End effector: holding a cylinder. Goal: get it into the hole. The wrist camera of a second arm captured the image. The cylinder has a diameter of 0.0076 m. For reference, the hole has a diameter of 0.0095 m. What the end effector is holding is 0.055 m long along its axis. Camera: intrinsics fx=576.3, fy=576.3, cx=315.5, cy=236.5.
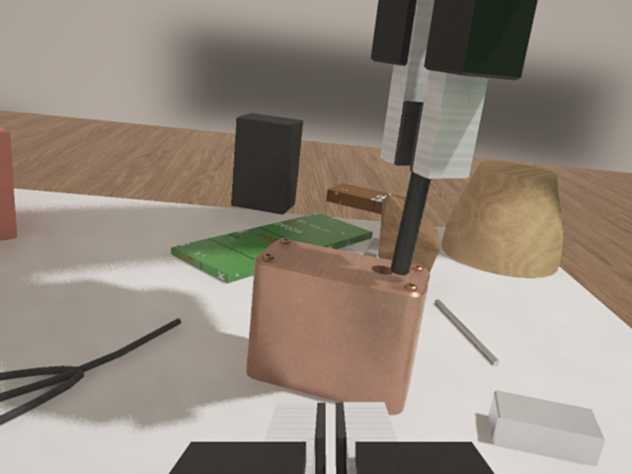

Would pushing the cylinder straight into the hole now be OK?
No. Swing the cylinder's upper end 3° left, pivoting on its tip. Shift the cylinder 6.6 mm left and 7.6 mm away from the camera. Then push it straight in.
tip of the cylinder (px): (399, 272)
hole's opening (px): (382, 269)
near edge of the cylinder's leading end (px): (399, 275)
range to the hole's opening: 23.5 cm
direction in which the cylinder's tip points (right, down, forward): [-0.15, 0.92, 0.35]
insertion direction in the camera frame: [-0.11, 0.94, 0.33]
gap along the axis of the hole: 3.2 mm
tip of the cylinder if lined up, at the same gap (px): (383, 262)
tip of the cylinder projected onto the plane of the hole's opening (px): (398, 279)
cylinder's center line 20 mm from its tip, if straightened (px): (407, 223)
